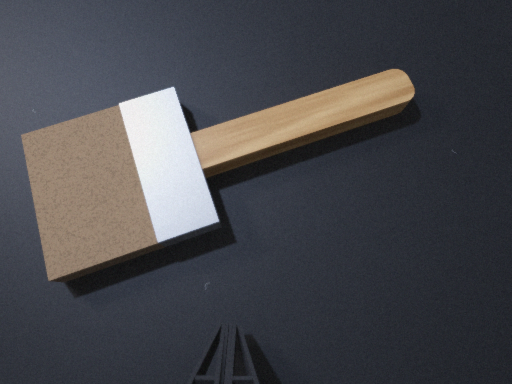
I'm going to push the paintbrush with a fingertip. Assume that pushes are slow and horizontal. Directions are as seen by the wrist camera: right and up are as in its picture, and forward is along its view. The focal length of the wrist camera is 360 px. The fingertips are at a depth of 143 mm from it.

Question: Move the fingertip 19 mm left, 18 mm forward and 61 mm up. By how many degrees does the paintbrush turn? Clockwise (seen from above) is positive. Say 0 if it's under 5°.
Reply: 0
